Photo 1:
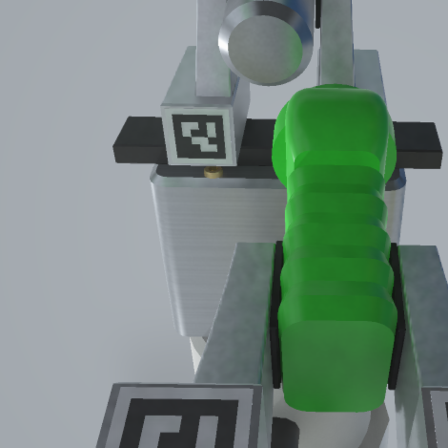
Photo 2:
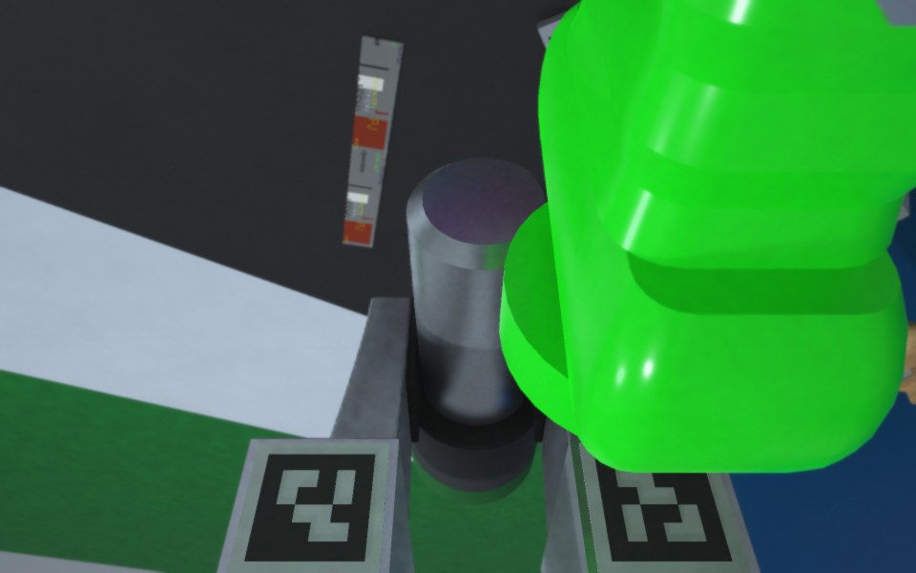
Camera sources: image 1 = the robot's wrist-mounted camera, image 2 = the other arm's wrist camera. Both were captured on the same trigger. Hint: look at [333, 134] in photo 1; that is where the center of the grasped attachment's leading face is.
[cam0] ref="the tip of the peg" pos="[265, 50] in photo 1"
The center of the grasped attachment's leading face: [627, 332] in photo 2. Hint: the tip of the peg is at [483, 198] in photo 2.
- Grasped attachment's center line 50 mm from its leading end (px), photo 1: [335, 323]
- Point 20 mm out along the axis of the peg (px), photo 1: [257, 109]
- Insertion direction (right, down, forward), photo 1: [0.00, -0.70, 0.72]
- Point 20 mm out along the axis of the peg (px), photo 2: [490, 46]
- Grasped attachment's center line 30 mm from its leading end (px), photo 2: [724, 70]
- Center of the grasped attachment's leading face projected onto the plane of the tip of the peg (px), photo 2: [625, 335]
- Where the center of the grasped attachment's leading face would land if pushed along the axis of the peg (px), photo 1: [333, 133]

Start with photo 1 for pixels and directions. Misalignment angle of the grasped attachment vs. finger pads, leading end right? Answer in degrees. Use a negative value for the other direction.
0

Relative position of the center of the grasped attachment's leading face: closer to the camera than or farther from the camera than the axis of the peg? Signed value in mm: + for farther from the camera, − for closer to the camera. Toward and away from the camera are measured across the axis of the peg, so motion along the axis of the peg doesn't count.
18.5

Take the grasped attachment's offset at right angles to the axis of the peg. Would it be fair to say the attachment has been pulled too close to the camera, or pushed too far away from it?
pushed
